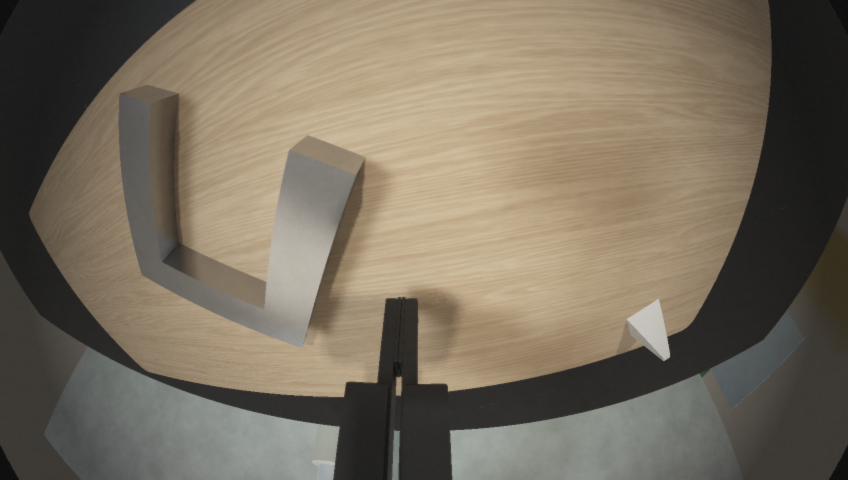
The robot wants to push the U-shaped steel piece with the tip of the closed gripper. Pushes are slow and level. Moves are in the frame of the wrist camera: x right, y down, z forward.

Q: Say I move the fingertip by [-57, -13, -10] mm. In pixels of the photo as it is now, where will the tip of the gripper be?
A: [282, 279]

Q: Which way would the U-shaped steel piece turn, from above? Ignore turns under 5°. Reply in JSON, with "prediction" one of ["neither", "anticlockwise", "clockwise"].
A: {"prediction": "neither"}

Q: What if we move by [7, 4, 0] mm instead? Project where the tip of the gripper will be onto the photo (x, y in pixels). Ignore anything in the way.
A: [416, 315]

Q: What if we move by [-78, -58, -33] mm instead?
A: [220, 179]
